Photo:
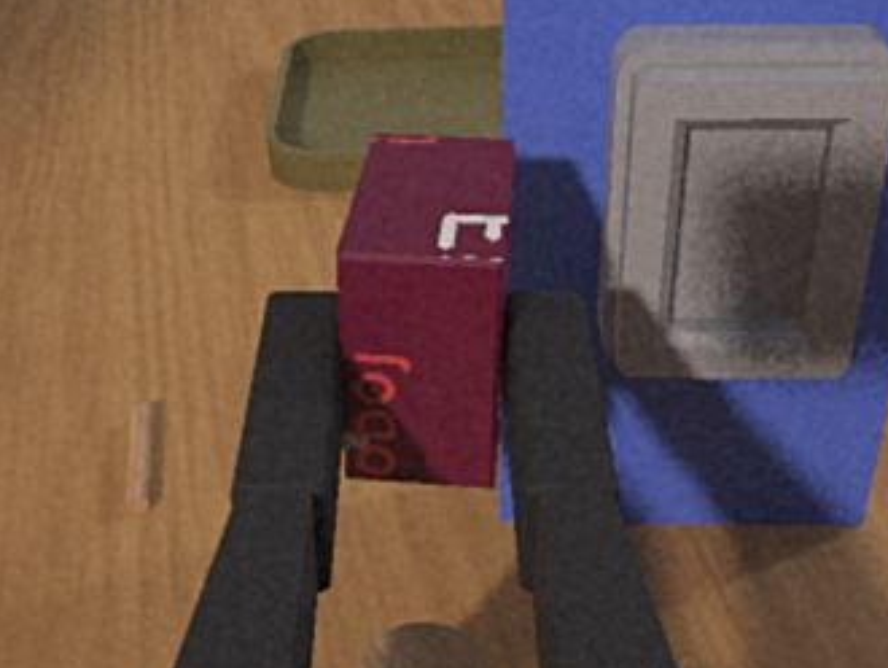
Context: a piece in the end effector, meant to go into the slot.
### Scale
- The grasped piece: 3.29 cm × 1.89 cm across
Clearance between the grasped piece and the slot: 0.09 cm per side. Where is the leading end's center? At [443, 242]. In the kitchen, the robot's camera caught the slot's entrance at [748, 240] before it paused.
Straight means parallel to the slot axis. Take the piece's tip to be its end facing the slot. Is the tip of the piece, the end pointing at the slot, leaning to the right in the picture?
Yes
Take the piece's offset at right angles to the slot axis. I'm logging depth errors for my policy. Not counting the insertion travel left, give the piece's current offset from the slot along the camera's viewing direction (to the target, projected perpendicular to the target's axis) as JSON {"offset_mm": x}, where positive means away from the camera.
{"offset_mm": -12.6}
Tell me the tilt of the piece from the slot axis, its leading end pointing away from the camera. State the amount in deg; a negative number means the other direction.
+1
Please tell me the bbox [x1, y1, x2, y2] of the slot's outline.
[668, 131, 837, 338]
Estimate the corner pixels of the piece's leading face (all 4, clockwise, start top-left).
[379, 135], [510, 141], [502, 339], [383, 333]
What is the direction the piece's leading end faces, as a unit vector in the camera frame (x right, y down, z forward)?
[0.10, -0.53, 0.84]
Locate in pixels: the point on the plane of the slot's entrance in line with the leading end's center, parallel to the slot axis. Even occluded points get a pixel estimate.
[445, 208]
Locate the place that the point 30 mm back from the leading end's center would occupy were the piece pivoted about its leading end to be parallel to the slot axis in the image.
[435, 366]
